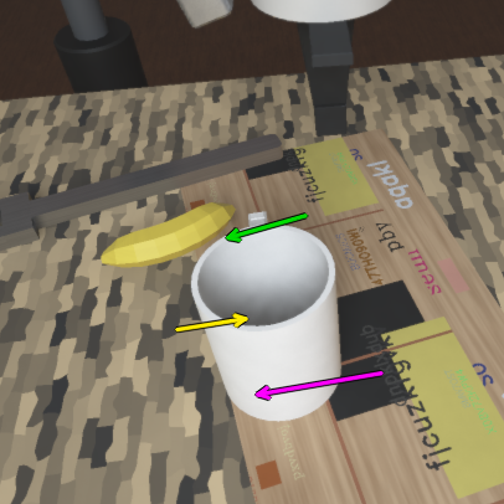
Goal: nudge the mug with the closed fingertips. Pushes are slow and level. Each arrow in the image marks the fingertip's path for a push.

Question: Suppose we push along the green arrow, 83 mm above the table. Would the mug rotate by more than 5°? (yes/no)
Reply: yes
